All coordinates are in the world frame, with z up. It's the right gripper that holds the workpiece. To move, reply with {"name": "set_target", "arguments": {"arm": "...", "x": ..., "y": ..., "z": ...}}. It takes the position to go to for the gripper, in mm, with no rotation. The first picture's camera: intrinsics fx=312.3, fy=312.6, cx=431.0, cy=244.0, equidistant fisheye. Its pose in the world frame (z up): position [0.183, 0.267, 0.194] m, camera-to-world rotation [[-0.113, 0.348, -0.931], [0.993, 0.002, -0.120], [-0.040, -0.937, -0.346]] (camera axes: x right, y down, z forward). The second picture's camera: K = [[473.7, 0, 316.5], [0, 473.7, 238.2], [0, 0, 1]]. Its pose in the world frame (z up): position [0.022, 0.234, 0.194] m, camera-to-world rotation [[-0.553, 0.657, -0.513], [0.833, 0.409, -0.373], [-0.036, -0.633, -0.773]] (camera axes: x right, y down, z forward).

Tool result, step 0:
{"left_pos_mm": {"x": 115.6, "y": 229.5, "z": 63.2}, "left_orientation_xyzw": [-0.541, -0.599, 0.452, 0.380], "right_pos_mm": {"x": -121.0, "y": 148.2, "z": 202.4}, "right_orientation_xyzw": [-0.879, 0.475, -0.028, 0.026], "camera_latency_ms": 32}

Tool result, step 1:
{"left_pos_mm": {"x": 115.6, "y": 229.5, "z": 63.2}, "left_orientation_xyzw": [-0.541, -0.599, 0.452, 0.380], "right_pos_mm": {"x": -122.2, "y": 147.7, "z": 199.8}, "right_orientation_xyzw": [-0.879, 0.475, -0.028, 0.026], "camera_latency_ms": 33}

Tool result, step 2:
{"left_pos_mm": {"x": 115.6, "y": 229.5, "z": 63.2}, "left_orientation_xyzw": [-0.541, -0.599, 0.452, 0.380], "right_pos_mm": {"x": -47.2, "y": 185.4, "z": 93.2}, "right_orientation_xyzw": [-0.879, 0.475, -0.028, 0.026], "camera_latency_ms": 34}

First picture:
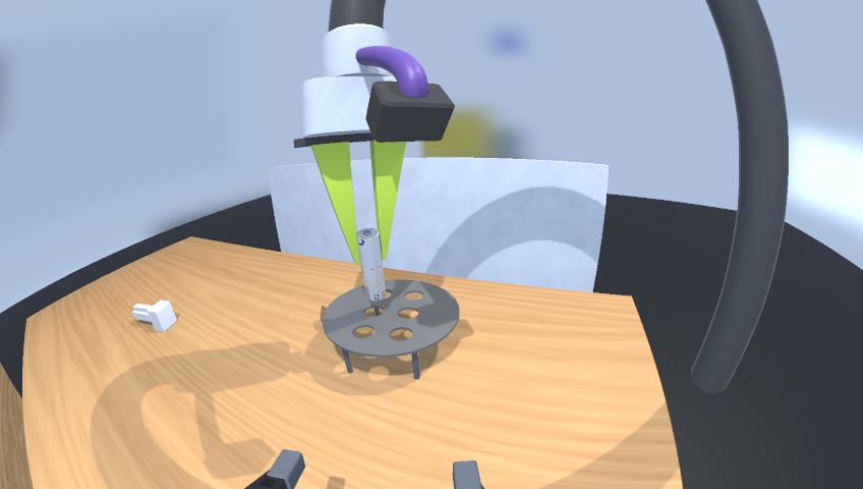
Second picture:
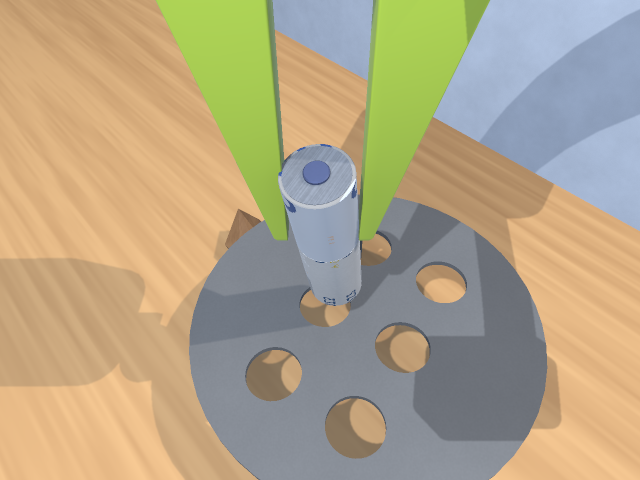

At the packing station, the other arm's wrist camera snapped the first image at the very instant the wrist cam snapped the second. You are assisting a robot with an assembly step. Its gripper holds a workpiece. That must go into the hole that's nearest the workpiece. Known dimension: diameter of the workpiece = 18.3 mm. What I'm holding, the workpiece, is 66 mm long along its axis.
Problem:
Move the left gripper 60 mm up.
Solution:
{"name": "set_target", "arguments": {"arm": "left", "x": 115.6, "y": 229.5, "z": 123.2}}

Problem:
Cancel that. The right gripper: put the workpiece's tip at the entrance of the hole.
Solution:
{"name": "set_target", "arguments": {"arm": "right", "x": -46.4, "y": 181.0, "z": 75.4}}
